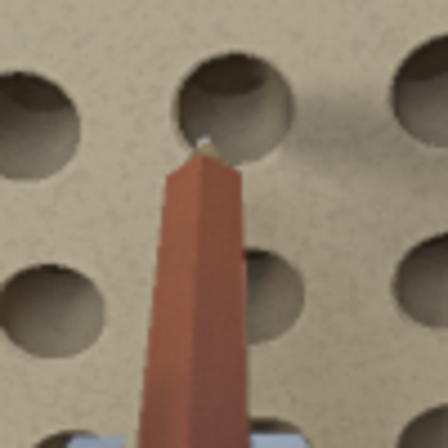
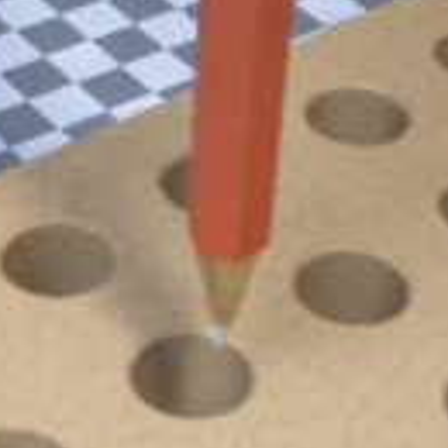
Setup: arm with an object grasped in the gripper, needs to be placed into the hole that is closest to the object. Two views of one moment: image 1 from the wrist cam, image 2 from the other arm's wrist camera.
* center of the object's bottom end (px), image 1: x=206, y=140
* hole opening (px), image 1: x=235, y=112
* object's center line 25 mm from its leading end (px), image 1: x=204, y=213
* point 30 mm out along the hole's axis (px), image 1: x=242, y=201
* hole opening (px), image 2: x=192, y=371
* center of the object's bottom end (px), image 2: x=219, y=344
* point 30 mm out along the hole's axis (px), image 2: x=204, y=193
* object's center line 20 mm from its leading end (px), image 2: x=228, y=226
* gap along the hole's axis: 7.7 mm
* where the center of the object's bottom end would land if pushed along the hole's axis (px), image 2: x=216, y=385
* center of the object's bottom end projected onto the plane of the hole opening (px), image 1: x=206, y=120
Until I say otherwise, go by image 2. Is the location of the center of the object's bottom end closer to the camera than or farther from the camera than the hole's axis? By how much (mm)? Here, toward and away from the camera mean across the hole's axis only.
2.5 mm closer
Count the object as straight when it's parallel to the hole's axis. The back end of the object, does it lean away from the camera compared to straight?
No
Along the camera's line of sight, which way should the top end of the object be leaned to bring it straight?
Away from the camera
